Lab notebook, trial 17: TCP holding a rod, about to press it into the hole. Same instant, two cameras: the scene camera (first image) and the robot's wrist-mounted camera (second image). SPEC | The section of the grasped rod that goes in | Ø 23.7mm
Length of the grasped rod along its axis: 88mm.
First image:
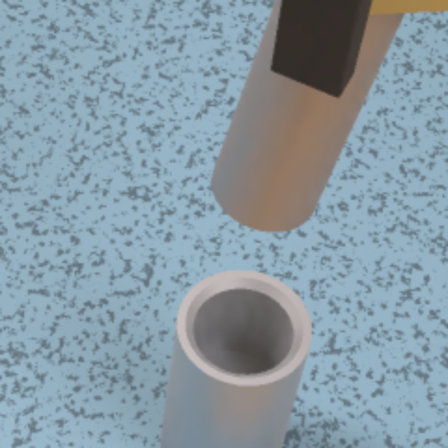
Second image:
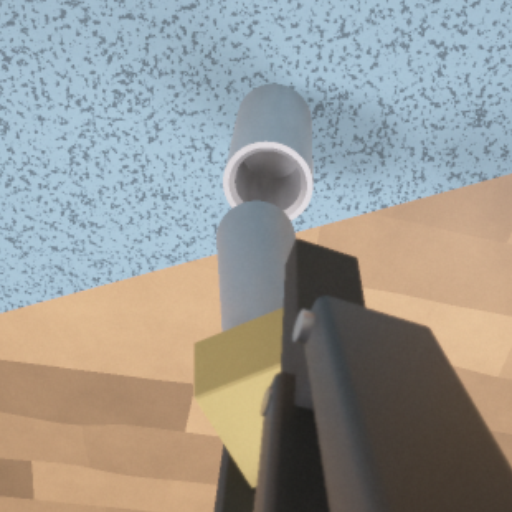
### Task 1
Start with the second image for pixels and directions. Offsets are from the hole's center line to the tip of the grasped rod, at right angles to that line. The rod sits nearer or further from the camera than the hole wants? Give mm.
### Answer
Nearer, 5.2 mm.
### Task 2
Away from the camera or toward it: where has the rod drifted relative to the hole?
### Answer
Toward it
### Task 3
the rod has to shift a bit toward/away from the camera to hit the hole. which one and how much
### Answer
away, 5.2 mm
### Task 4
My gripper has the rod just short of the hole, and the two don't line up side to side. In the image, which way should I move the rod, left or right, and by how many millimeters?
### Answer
Right, 2.3 mm
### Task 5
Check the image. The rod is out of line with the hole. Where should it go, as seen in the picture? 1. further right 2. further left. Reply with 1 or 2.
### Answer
1
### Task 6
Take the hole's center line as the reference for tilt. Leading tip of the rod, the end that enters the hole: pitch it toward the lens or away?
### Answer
Toward the lens
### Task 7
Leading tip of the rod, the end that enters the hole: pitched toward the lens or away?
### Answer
Away
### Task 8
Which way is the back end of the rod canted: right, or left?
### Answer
It's canted right.
